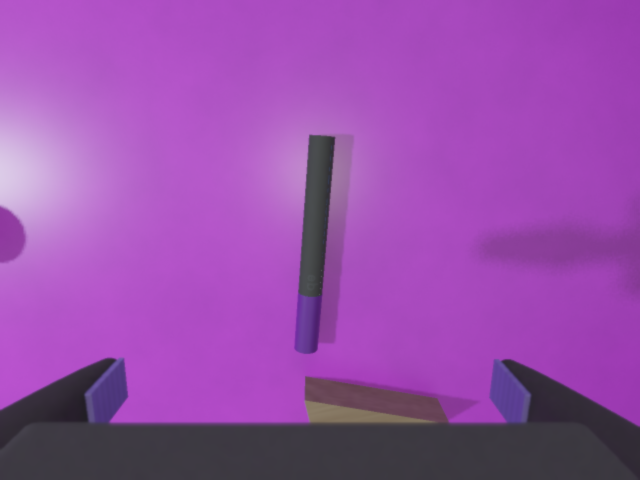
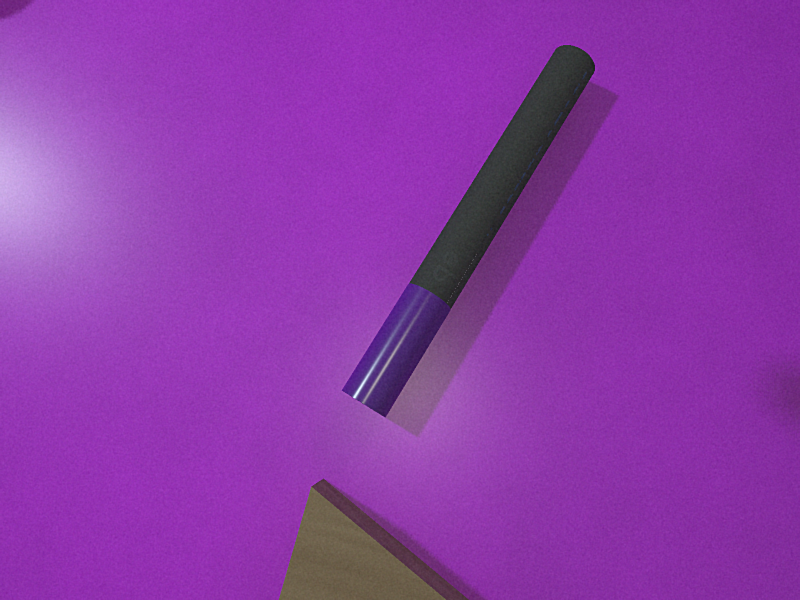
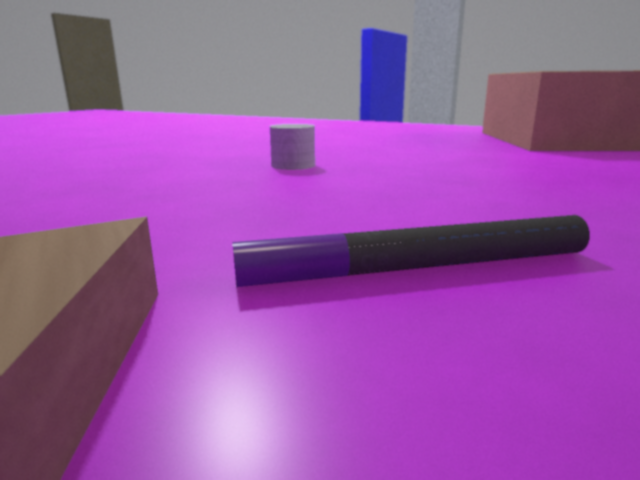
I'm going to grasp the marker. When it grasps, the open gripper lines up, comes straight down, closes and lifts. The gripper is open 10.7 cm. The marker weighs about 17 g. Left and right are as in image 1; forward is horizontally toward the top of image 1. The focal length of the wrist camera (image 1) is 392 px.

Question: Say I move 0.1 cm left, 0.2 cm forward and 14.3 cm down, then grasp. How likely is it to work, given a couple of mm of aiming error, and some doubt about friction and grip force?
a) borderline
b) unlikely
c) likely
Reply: c

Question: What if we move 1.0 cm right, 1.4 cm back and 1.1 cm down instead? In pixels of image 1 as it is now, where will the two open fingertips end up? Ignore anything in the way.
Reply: (177, 395) and (502, 396)

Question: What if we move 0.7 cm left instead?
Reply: (101, 377) and (466, 378)
